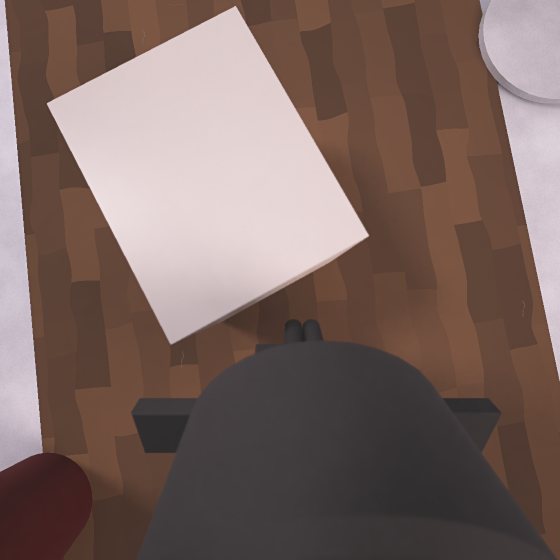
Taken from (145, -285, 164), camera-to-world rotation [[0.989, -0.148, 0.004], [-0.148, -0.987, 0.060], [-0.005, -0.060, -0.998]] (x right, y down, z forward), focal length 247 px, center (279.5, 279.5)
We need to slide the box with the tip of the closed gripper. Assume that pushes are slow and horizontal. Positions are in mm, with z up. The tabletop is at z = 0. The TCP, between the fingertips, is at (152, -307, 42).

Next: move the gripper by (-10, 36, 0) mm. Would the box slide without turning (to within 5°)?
Yes

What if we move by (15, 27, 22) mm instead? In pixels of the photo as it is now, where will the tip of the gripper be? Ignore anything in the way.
(332, 274)

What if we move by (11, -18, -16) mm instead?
(324, 361)

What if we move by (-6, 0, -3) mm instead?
(289, 337)
